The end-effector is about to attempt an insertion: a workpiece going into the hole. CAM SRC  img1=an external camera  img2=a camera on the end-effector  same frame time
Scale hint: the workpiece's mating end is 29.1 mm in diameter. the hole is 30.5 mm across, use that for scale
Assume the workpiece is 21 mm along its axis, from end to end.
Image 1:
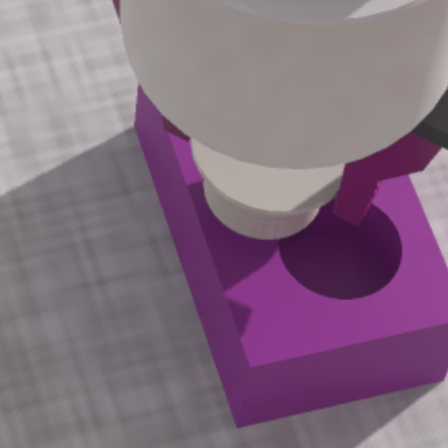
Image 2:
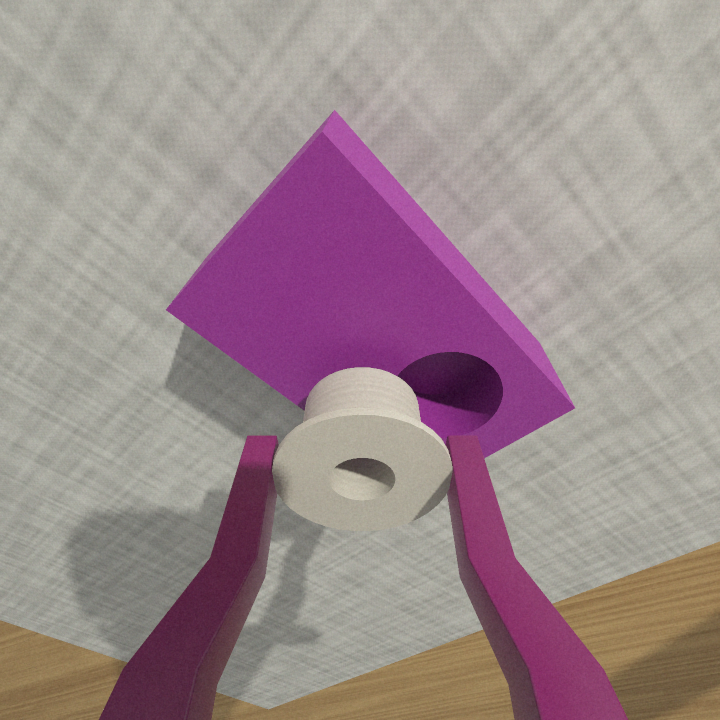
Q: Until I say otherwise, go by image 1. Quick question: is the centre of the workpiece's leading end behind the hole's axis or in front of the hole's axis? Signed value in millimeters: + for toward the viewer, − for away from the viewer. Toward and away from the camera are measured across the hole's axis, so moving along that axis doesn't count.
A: -7

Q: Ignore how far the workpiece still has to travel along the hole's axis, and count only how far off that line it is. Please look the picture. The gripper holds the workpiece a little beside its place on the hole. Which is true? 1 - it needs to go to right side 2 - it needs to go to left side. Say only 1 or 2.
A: 1

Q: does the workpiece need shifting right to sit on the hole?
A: yes

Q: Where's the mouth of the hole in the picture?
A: (340, 245)

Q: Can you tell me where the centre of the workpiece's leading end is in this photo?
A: (263, 188)

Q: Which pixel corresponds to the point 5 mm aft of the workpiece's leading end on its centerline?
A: (265, 177)

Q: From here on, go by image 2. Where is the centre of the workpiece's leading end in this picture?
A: (361, 411)

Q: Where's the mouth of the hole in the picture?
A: (445, 398)

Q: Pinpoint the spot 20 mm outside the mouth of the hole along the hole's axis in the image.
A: (456, 454)

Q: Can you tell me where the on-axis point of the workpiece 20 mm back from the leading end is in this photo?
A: (362, 474)

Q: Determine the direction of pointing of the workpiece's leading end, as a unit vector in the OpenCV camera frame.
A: [0.00, -0.60, 0.80]

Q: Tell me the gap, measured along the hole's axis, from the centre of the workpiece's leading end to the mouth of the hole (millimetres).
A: 7 mm

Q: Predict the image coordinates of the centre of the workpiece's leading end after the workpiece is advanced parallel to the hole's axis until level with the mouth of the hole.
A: (362, 394)

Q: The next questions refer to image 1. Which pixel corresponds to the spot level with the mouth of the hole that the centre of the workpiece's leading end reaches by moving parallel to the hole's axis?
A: (260, 203)

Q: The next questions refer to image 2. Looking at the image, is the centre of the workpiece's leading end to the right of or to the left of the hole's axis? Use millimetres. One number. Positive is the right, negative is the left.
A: -22

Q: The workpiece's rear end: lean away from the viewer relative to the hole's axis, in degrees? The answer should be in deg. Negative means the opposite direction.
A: 1
